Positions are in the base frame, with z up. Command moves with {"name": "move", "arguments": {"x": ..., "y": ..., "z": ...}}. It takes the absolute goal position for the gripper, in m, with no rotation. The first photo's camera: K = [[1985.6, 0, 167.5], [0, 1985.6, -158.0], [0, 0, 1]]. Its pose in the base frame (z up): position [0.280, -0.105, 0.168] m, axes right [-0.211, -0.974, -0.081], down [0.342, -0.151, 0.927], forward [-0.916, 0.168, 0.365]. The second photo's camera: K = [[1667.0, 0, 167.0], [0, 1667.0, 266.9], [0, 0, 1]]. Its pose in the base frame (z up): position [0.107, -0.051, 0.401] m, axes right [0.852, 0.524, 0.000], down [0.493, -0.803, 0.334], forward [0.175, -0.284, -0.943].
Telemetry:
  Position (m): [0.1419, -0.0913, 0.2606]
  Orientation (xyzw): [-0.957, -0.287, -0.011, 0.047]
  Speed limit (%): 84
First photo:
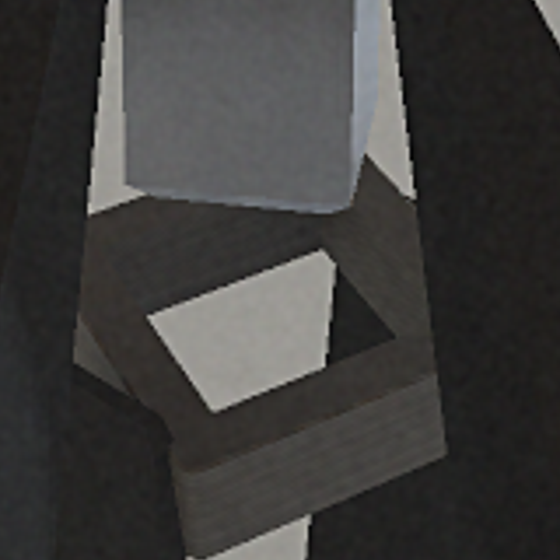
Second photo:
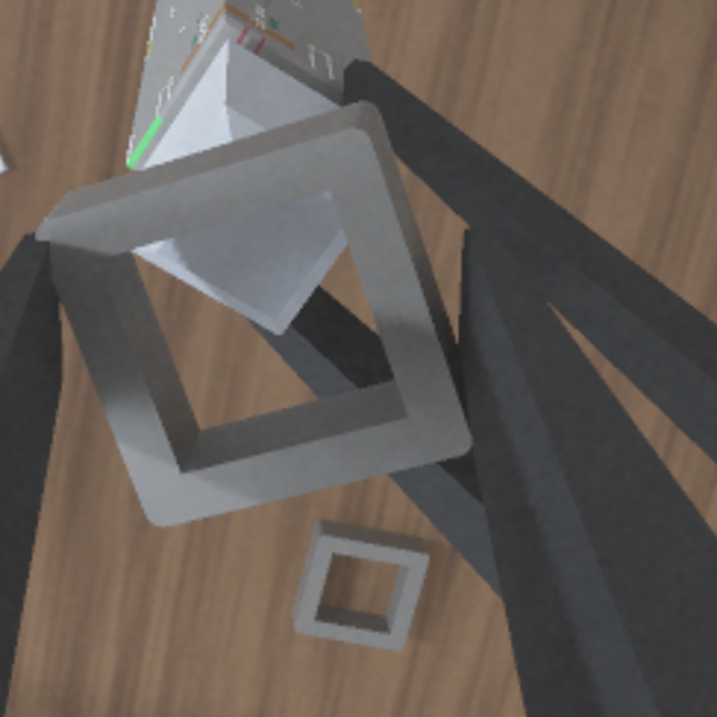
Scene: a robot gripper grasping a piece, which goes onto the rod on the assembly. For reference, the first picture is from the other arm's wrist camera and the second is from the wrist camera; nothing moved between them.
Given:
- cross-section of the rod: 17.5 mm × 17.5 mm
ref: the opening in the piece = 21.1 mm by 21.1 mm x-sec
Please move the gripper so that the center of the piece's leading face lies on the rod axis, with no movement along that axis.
{"name": "move", "arguments": {"x": 0.1393, "y": -0.0896, "z": 0.2608}}
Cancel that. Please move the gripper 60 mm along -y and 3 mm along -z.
{"name": "move", "arguments": {"x": 0.1419, "y": -0.1513, "z": 0.2576}}
